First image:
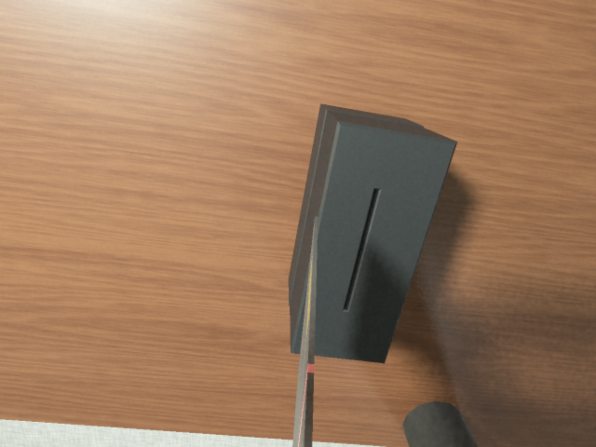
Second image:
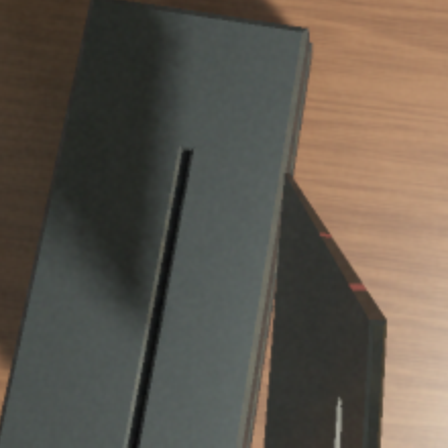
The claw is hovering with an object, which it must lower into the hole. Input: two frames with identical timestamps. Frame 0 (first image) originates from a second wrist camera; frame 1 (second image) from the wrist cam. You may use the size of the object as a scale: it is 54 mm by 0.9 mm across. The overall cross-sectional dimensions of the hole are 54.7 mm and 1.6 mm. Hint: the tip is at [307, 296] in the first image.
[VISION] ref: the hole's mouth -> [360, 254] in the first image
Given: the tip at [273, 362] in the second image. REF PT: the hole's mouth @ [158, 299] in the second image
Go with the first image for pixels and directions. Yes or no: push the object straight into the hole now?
No. Tilt the object's tail end 5° right and 2° away from the camera, pivoting on its tip. Twist it 5° clockwise, as seen from its tail end. Move the object 22 mm right and 8 mm away from the camera. Then slide it straight in.
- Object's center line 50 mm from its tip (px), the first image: [298, 443]
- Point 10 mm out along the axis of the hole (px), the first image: [365, 266]
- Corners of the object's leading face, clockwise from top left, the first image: [314, 220], [317, 221], [301, 360], [299, 360]
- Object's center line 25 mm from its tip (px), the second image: [280, 429]
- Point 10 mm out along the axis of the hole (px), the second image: [147, 311]
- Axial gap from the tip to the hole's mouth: 33 mm
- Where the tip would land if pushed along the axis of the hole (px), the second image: [282, 310]
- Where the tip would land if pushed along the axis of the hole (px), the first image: [303, 249]
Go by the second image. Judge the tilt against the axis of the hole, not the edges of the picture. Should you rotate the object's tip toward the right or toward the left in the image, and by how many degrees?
Toward the right, 5°
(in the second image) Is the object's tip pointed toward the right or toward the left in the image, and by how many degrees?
Toward the left, 5°
